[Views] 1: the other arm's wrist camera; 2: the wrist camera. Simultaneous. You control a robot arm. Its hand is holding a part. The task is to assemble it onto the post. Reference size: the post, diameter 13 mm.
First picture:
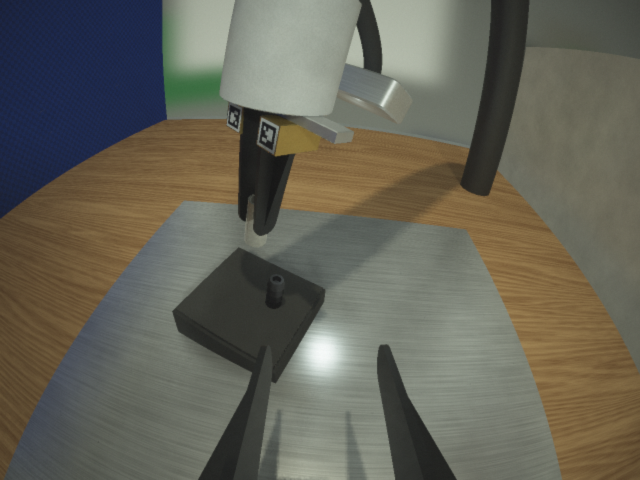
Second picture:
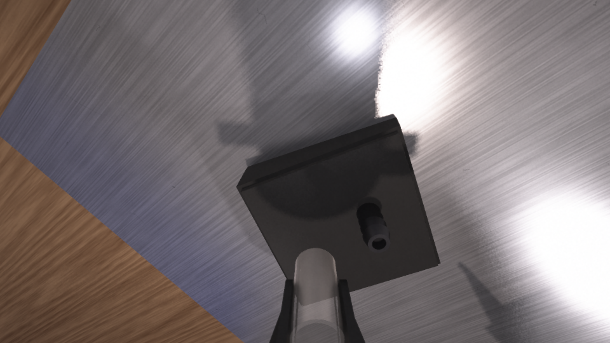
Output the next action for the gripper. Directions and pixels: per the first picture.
Move the part 18.8 mm to the right and 22.4 mm nearer to the camera. Then guide it straight on.
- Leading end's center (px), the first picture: [255, 240]
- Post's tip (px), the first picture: [276, 279]
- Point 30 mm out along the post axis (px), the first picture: [281, 248]
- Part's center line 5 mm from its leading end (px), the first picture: [255, 235]
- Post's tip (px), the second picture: [379, 243]
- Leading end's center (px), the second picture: [315, 264]
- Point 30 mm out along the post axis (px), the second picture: [396, 294]
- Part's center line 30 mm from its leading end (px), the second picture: [316, 327]
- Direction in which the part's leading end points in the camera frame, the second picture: [0.00, -0.34, 0.94]
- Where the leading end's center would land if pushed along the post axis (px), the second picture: [314, 242]
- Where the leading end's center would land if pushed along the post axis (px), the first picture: [253, 255]
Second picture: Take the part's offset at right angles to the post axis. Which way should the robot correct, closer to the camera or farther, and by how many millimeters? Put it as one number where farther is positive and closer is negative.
+6.4 mm
